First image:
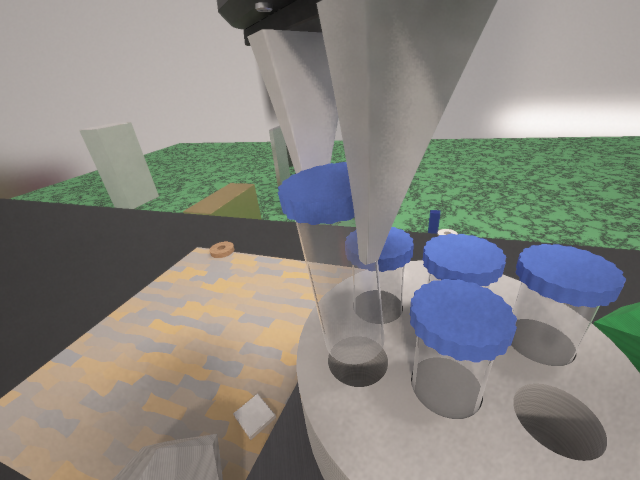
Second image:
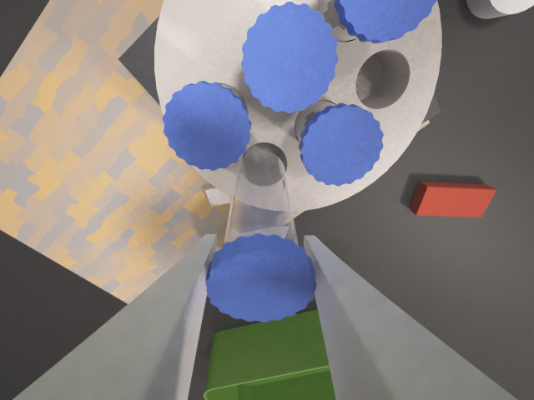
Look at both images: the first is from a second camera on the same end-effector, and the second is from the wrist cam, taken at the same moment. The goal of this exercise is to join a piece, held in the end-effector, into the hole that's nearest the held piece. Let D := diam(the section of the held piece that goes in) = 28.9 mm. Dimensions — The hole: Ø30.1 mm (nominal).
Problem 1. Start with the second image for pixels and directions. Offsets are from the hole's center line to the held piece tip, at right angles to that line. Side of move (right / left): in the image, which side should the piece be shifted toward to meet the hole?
Right

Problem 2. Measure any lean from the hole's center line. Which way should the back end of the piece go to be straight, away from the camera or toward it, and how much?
Toward the camera, 5 degrees.

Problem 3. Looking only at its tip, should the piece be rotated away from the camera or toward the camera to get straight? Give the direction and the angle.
Away from the camera, 5°

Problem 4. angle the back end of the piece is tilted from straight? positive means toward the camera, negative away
-5°
